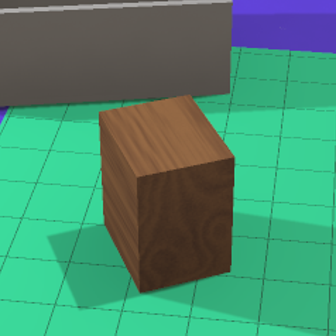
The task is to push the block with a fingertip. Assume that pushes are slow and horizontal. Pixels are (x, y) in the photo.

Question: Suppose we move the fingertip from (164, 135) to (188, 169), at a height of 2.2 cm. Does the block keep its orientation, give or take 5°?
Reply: No.
